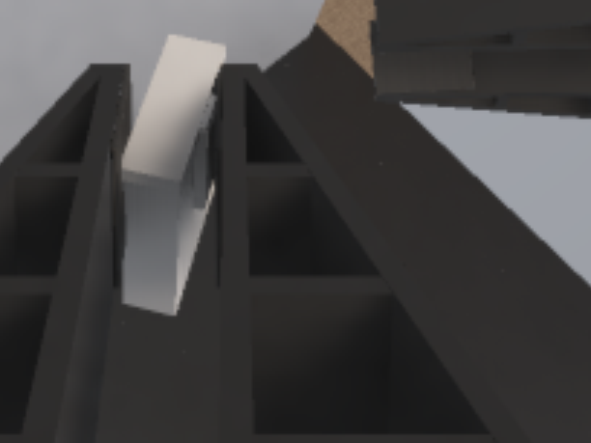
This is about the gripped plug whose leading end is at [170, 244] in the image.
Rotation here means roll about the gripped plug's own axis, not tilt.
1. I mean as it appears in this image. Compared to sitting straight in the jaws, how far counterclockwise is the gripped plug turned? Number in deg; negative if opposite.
-14
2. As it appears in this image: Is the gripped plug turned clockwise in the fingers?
Yes
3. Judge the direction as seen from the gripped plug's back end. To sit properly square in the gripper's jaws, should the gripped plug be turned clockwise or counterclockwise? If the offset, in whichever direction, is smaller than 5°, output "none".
Counterclockwise
